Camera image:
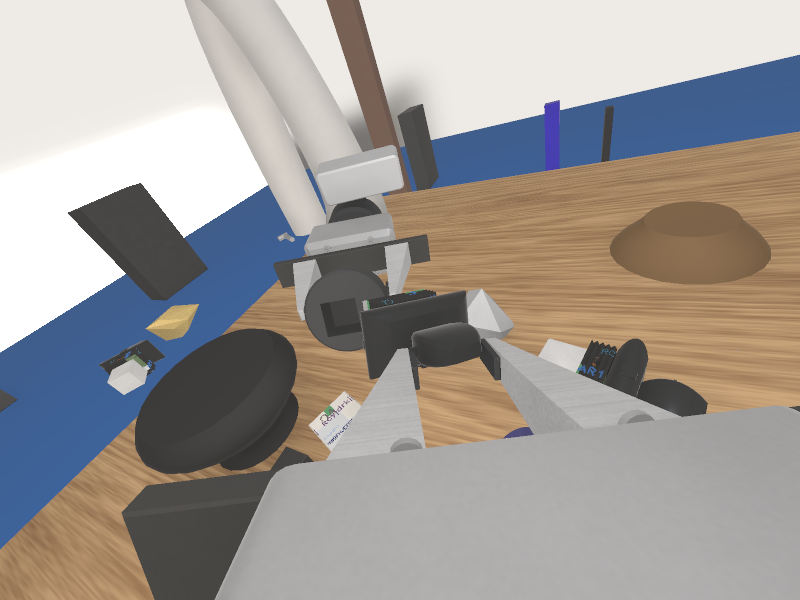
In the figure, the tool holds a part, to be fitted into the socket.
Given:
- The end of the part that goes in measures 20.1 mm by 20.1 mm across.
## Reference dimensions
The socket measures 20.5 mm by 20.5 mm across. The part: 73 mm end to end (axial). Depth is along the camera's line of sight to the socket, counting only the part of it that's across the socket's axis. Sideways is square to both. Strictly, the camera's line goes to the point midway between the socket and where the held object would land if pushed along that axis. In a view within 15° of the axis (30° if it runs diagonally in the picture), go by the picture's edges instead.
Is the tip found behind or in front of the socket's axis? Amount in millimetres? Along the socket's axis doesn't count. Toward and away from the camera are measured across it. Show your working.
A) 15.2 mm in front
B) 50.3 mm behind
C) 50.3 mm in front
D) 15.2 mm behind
Tip at (382, 315), socket at (341, 317)
Gap along the axis ≈ 15.8 mm
Pushed straight in, it lands at (383, 309)
Its miss has a component of 25.2 px toward the viewer
Scale that way ≈ 1.66 px/mm
Offset = 25.2 / 1.66 = 15.2 mm
So: A
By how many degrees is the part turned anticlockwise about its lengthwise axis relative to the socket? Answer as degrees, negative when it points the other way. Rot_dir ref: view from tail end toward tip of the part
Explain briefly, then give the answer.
Across its tip, its midline runs from (380, 298) to (384, 332)
Matched to the socket, that would run from (378, 298) to (385, 332)
So it's rolled about 4° clockwise
So: -4
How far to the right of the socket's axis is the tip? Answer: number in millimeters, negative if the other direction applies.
+20.3
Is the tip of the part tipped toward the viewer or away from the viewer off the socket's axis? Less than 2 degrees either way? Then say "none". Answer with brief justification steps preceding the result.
Tip at (382, 315)
50 mm back along its center line: (430, 337)
If it were straight, that would be at (376, 348)
The difference has a component of 28.8 px toward the viewer
At about 2.5 px/mm, that's 28.8 / 2.5 = 11.5 mm
Its tail end leans asin(11.5 / 50) = 13° that way, so its tip points away from the viewer
So: Away
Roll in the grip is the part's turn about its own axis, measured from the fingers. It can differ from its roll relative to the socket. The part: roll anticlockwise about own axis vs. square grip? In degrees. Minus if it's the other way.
0
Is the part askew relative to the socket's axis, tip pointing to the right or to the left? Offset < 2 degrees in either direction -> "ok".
Left
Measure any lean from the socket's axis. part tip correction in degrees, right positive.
21
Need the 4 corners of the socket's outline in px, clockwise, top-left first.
(320, 304), (354, 297), (362, 331), (328, 337)
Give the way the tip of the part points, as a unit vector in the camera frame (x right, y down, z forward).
[-0.43, -0.12, 0.89]
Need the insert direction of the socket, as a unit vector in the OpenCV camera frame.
[-0.01, -0.20, 0.98]
